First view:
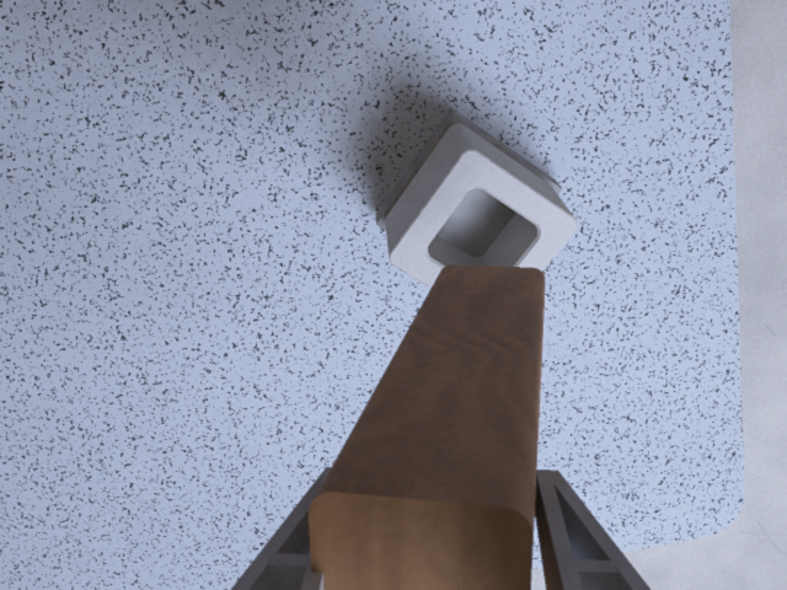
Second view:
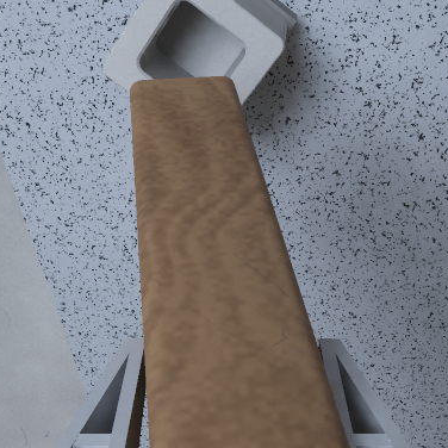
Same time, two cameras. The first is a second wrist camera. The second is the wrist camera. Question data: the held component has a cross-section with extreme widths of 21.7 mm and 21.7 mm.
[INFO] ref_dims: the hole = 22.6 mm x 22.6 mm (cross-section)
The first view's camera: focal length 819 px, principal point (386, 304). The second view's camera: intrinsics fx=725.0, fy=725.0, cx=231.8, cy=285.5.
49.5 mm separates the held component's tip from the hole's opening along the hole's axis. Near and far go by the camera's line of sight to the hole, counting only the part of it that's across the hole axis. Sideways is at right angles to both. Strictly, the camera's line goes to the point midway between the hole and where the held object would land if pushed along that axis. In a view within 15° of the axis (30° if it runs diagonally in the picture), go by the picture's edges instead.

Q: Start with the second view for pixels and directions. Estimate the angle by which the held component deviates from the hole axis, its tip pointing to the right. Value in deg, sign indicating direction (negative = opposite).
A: -16
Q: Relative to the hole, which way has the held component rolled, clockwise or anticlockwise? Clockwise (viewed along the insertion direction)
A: anticlockwise
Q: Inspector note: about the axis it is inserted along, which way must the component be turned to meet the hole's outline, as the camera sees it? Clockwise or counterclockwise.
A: clockwise
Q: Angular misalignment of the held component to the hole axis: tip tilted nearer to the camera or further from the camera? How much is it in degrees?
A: nearer, 1°
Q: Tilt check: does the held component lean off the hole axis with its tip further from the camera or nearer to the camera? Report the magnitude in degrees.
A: nearer, 1°
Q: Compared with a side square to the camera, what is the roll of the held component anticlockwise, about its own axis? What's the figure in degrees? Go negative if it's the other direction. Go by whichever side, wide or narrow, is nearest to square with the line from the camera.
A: -7
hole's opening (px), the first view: (483, 242)
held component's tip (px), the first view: (490, 317)
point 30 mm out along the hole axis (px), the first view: (501, 288)
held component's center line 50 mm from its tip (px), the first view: (465, 414)
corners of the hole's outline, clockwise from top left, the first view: (474, 184), (543, 230), (491, 296), (423, 253)
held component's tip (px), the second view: (184, 126)
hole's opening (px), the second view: (191, 58)
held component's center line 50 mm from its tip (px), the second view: (209, 272)
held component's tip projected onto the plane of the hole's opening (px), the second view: (212, 67)
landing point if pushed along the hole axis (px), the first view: (461, 234)
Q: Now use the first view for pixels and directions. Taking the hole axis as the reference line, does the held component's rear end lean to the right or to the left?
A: left
